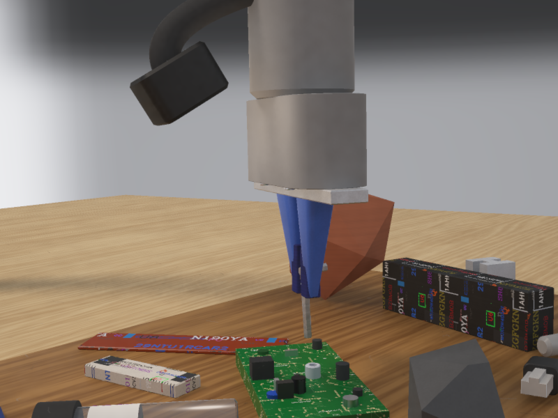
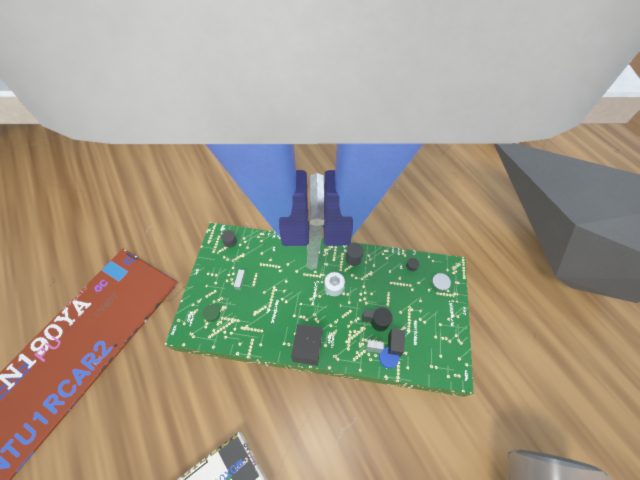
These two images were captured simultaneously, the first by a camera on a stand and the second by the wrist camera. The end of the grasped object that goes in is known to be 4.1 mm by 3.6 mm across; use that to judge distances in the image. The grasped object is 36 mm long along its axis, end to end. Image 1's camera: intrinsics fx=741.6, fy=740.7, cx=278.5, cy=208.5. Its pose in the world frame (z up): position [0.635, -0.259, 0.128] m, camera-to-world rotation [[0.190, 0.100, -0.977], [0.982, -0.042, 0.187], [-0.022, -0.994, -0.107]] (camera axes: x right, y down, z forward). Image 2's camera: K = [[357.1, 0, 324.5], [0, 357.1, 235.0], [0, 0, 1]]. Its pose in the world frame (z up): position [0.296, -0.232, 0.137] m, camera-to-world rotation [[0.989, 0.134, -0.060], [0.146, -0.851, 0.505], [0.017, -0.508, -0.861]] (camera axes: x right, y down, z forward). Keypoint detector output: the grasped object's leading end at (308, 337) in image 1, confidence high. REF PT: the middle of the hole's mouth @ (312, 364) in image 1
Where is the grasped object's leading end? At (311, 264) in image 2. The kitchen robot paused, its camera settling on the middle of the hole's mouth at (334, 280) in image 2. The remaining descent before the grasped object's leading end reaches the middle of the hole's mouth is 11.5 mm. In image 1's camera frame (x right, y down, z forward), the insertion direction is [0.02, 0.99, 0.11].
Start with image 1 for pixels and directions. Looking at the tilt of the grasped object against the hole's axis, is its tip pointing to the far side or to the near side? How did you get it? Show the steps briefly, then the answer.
If it were straight, the grasped object would be seen about 74° from end-on
It's seen about 70° from end-on
Its upper end leans 74 - 70 = 4° to the near side, so its tip points to the far side
=> far side

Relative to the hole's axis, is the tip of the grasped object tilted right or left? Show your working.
Tip at (308, 337)
10 mm back along its center line: (306, 317)
If it were straight, that would be at (307, 317)
The difference has a component of 0.9 px left
At about 2.03 px/mm, that's 0.9 / 2.03 = 0.4 mm
Its upper end leans asin(0.4 / 10) = 2° that way, so its tip points right
=> right

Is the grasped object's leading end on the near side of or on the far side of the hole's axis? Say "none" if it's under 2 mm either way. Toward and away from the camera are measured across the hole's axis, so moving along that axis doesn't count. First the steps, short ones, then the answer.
Image 1: tip at (308, 337), hole at (312, 364)
Image 2: tip at (311, 264), hole at (334, 280)
Let g be the gap along the axis, d the offset away from image 1's camera, and s the offset to the right in image 1
s ≈ -2.1 mm
In image 1 it looks 13.5 mm out along the axis: 0.95 g + 0.31 d = 13.5
In image 2 it looks -8.5 mm across the axis (right is positive): -0.96 d + 0.26 s = -8.5
Solving: g = 11.5 mm, d = 8.3 mm
=> far side
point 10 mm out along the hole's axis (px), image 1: (312, 344)
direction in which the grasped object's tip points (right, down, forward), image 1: [0.07, 0.98, 0.18]
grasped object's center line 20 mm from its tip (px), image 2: (314, 239)
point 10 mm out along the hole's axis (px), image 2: (335, 269)
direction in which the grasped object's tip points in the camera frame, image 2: [-0.07, 0.45, 0.89]
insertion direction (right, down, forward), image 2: [-0.02, 0.51, 0.86]
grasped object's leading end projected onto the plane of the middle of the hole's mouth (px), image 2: (312, 278)
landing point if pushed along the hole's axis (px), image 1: (308, 359)
